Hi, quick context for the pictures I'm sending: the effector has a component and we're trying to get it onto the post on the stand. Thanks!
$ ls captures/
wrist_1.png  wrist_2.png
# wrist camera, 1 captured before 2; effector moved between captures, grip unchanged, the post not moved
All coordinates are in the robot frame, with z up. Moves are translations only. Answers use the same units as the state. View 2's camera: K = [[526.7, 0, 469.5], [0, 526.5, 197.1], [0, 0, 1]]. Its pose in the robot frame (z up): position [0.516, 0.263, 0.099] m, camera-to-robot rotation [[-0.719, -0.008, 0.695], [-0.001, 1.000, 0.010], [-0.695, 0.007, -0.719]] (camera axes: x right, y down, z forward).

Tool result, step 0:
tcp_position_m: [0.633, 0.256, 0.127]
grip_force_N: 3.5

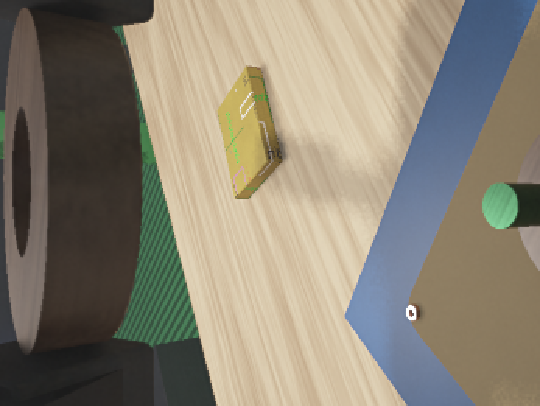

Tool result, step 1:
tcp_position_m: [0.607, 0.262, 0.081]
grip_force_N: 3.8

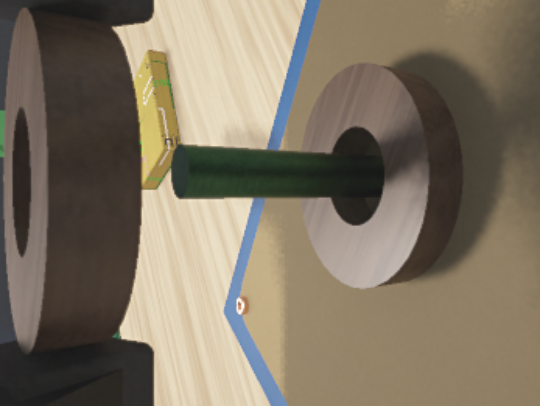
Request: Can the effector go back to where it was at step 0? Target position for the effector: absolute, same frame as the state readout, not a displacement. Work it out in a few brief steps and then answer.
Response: Now at [0.607, 0.262, 0.081]
Move by [0.026, -0.006, 0.046]
x: 0.607 + 0.026 = 0.633
y: 0.262 - 0.006 = 0.256
z: 0.081 + 0.046 = 0.127
So: [0.633, 0.256, 0.127]
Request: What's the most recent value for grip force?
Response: 3.8 N
